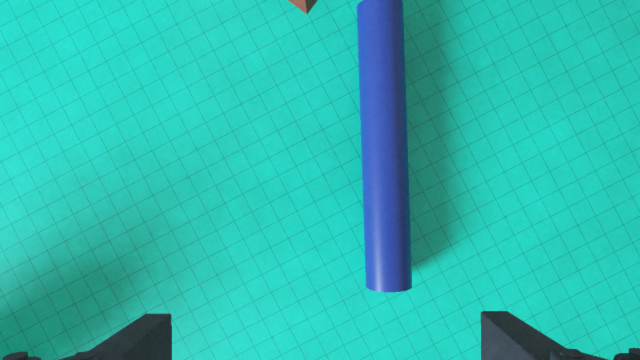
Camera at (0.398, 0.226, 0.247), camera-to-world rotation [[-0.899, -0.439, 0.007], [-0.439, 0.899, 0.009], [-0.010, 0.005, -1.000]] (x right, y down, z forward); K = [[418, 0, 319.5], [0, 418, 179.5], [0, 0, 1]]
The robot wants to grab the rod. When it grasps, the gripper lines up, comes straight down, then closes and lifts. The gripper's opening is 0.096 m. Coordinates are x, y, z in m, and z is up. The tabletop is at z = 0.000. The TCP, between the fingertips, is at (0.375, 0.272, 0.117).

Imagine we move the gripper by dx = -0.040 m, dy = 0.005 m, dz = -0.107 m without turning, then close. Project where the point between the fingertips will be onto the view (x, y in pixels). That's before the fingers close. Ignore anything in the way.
(384, 307)

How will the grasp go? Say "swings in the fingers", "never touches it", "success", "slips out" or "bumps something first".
never touches it

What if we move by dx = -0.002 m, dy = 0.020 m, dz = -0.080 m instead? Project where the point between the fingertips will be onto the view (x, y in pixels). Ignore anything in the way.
(311, 318)
